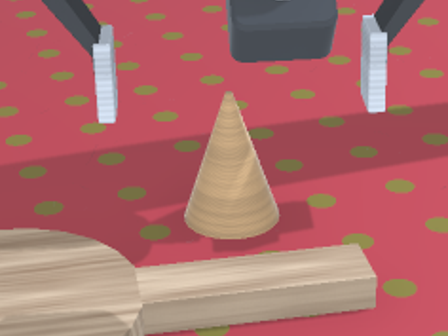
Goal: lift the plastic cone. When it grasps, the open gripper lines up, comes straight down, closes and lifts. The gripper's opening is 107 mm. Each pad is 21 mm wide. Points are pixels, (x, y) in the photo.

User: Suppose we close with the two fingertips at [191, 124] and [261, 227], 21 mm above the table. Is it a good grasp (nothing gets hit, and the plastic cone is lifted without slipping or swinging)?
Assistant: Yes
